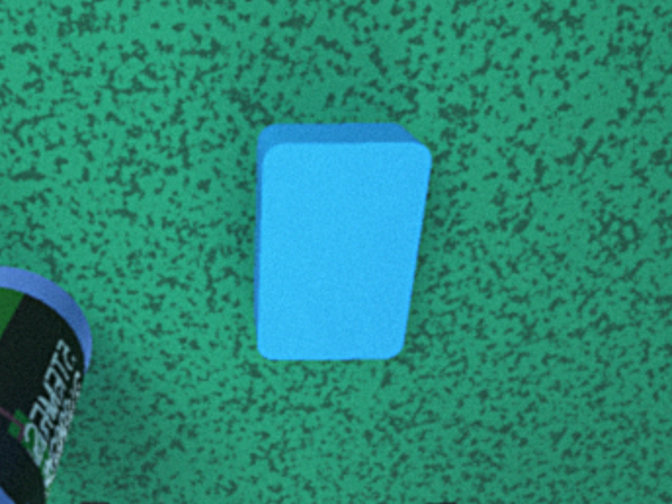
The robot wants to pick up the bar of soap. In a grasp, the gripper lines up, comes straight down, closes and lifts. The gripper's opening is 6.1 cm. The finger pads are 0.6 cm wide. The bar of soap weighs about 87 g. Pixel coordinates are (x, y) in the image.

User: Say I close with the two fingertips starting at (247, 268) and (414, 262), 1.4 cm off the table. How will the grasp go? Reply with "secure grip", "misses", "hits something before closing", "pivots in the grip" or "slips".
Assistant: secure grip
